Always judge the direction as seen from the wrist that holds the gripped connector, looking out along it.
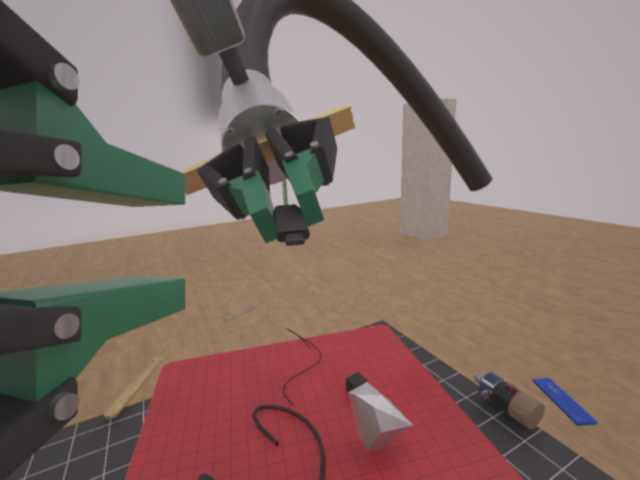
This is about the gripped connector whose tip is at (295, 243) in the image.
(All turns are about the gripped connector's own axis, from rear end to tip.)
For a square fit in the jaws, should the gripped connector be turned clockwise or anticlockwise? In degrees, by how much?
19 degrees clockwise
